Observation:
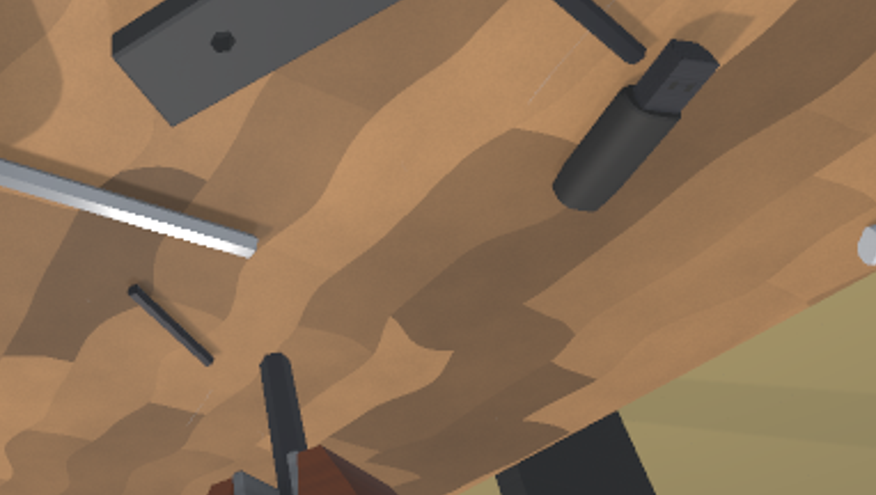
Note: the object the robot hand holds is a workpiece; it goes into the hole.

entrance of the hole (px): (222, 42)
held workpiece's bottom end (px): (274, 361)
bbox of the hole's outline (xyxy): [210, 31, 235, 52]
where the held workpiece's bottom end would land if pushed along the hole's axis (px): (234, 63)
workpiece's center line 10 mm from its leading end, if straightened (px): (283, 427)
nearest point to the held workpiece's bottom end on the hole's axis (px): (258, 341)
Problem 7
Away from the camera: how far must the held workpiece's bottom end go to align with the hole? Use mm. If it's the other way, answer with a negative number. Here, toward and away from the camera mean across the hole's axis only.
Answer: -5
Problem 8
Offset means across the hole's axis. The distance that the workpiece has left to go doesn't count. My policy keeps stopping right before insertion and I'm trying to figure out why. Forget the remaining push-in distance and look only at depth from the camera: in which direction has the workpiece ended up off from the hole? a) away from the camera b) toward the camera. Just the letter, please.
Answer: a
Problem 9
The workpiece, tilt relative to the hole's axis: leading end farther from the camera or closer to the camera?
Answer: farther
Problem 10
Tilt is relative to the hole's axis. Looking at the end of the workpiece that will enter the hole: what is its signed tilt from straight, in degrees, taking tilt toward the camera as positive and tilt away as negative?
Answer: -14°
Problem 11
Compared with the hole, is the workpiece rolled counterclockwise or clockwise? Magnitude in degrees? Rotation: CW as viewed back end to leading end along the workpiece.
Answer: Hard to tell from this view: probably between 16° clockwise and 13° counterclockwise. A closer look or another angle would help.
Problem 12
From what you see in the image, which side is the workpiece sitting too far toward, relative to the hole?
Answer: The right
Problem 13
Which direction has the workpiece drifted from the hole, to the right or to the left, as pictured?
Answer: It has drifted to the right.
